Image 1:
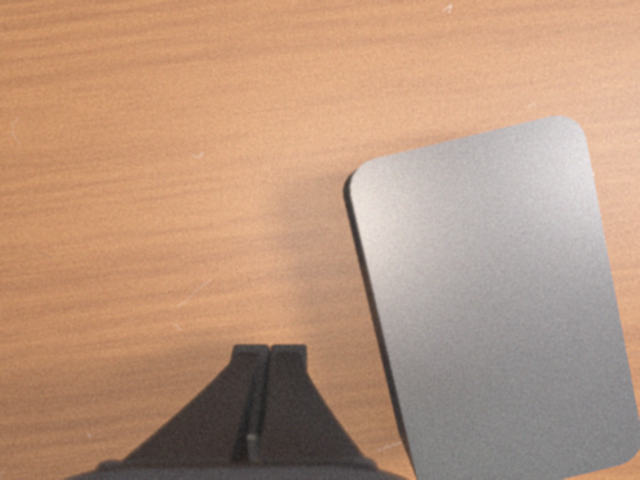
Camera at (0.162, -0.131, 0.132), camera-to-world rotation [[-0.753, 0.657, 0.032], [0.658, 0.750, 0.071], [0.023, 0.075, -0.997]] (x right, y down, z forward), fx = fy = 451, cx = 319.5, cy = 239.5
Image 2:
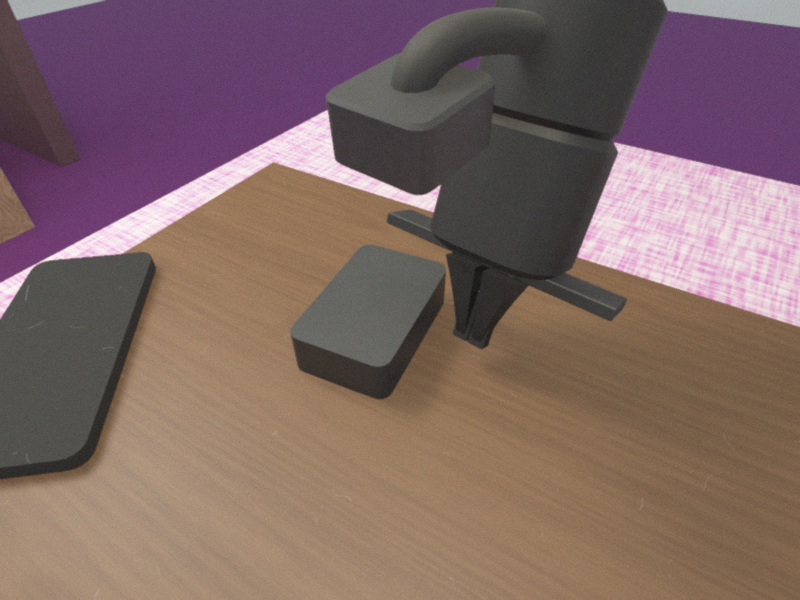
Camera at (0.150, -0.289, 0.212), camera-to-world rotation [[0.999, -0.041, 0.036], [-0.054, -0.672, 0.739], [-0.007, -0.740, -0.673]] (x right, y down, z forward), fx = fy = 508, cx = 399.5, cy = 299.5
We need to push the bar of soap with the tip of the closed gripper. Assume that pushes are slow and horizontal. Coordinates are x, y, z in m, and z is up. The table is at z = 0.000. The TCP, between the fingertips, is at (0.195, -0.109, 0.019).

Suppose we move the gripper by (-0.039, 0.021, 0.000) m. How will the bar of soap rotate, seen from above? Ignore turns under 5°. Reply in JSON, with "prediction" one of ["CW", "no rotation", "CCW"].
{"prediction": "no rotation"}

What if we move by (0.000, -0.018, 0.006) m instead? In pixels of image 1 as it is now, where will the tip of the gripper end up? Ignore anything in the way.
(217, 307)
